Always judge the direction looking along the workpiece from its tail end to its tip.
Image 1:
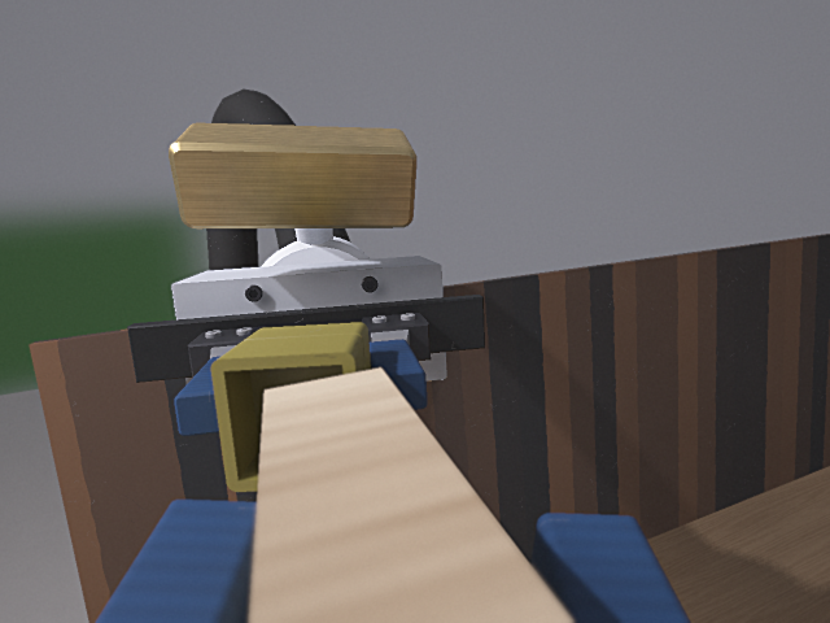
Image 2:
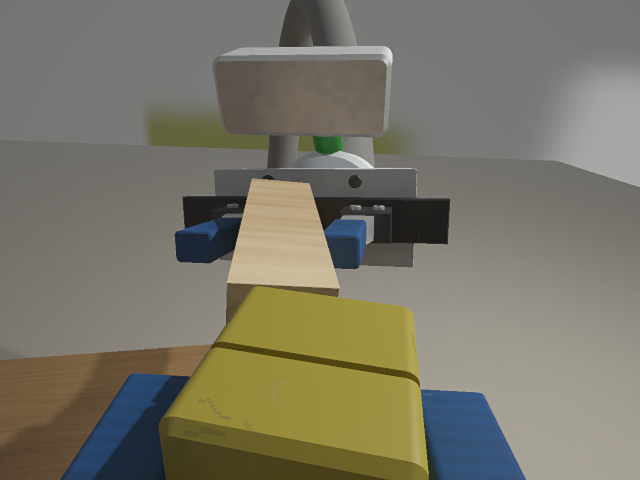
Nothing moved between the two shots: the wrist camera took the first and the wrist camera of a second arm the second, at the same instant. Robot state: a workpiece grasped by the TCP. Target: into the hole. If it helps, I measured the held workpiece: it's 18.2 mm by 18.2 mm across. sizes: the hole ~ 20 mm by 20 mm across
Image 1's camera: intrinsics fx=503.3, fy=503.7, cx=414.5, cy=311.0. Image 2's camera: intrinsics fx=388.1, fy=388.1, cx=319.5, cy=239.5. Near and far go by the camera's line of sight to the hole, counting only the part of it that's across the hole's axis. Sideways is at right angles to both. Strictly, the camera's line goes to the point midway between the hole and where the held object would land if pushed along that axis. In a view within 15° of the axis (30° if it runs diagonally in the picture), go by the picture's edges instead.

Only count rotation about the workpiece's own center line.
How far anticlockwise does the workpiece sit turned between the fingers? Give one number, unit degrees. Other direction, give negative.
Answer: 9
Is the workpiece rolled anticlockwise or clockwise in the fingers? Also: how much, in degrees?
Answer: anticlockwise, 9 deg
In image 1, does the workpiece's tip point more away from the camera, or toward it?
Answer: away
